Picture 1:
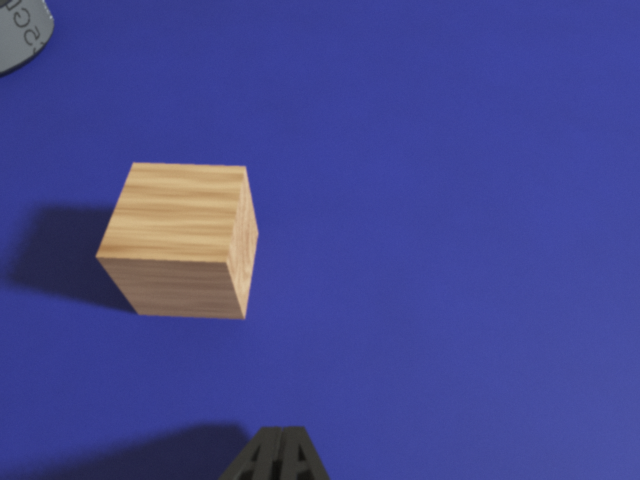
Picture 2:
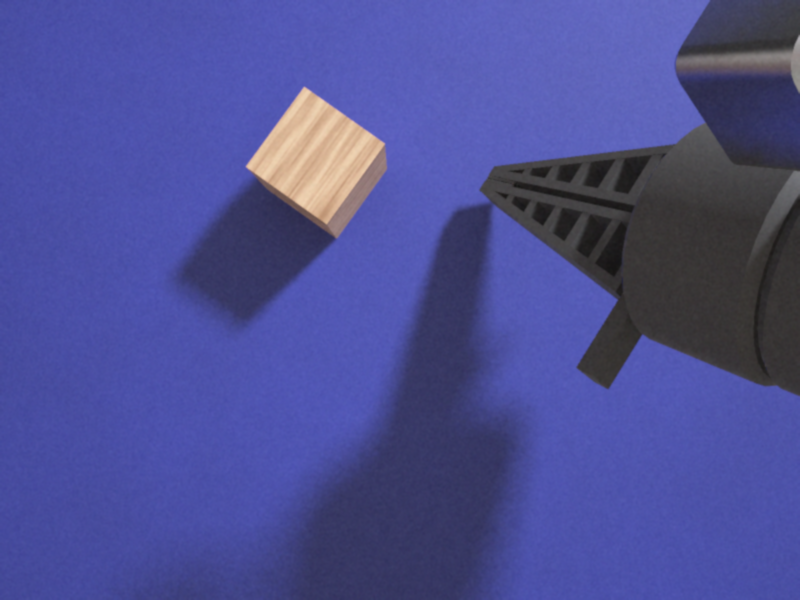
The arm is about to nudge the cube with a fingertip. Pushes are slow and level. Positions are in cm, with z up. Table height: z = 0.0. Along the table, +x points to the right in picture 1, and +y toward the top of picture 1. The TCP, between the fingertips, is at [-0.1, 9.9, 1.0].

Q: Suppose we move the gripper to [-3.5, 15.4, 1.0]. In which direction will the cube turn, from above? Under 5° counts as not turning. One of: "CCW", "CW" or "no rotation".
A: no rotation

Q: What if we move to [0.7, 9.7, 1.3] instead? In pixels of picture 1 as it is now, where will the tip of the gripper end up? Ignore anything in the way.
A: [313, 455]

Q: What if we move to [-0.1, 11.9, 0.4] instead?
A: [287, 379]
